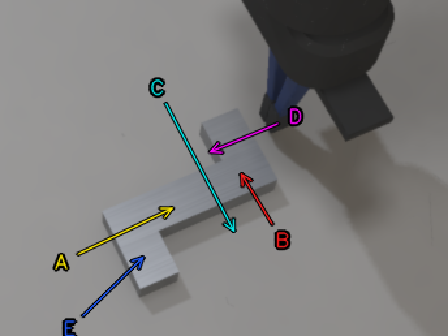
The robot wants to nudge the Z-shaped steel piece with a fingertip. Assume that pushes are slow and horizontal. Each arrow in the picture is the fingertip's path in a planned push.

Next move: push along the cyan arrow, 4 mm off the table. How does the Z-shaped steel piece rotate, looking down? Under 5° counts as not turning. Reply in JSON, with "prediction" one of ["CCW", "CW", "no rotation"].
{"prediction": "CW"}
